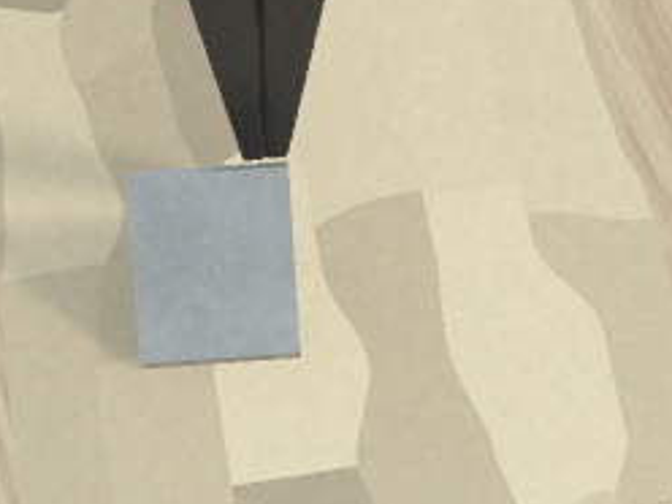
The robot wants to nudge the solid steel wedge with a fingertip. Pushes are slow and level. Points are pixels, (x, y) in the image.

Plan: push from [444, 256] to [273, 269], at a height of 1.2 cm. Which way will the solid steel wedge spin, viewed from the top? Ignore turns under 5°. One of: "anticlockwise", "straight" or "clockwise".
straight
